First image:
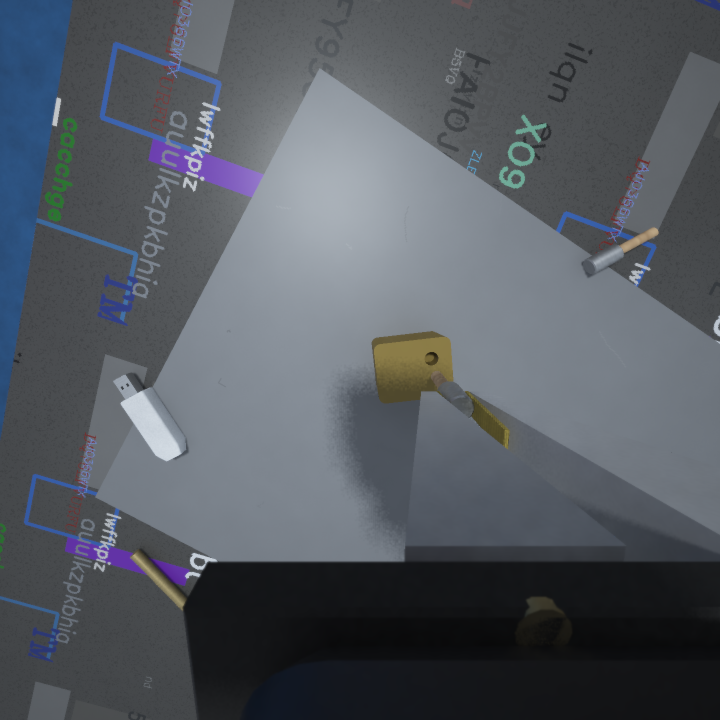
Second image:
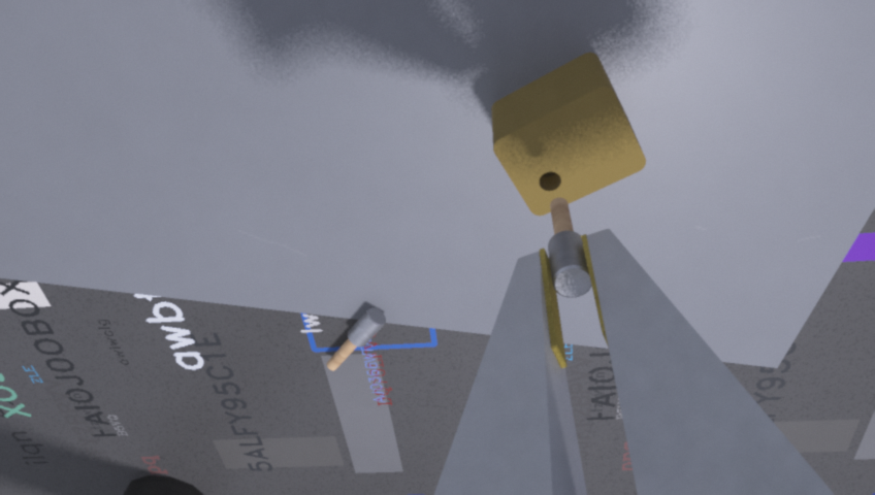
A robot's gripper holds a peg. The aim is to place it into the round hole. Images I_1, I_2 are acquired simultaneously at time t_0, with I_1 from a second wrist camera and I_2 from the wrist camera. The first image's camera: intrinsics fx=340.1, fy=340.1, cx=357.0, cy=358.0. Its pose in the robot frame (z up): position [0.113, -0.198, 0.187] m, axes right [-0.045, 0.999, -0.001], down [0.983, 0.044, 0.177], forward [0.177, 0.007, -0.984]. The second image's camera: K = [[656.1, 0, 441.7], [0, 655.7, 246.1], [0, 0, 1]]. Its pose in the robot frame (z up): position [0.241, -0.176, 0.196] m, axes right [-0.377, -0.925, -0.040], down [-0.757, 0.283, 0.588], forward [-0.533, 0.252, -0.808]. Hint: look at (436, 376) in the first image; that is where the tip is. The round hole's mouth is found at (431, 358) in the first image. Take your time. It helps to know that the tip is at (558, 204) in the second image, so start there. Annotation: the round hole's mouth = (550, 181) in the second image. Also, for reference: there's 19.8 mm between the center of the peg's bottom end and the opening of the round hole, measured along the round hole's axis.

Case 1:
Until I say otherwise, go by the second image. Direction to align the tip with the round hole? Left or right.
left
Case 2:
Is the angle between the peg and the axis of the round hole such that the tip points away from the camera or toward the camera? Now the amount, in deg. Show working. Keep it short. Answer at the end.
If it were straight, the peg would be seen about 33° from end-on
It's seen about 29° from end-on
Its tail end leans 33 - 29 = 4° toward the camera, so its tip points away from the camera
Answer: away, 4°
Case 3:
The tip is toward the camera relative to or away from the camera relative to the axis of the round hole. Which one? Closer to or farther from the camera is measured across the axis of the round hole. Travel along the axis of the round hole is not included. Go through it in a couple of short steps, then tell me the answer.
The second image: tip at (558, 204), round hole at (550, 181)
The first image: tip at (436, 376), round hole at (431, 358)
Let g be the gap along the axis, d the offset away from the second image's camera, and s the offset to the right in the second image
s ≈ 1.2 mm
In the second image it looks 6.6 mm out along the axis: 0.52 g + 0.86 d - 0.01 s = 6.6
In the first image it looks 6.4 mm out along the axis: 0.27 g - 0.47 d - 0.84 s = 6.4
Solving: g = 19.9 mm, d = -4.3 mm
Answer: toward
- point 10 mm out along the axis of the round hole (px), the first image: (436, 362)
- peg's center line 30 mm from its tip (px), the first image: (456, 402)
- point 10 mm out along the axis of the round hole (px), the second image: (553, 199)
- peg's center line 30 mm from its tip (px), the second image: (570, 268)
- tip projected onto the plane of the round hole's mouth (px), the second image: (551, 168)
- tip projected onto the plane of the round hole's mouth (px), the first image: (427, 366)
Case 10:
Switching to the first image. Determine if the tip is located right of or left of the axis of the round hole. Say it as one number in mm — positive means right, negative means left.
-1.9
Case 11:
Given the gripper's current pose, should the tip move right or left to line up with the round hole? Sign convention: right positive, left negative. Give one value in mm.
+1.9
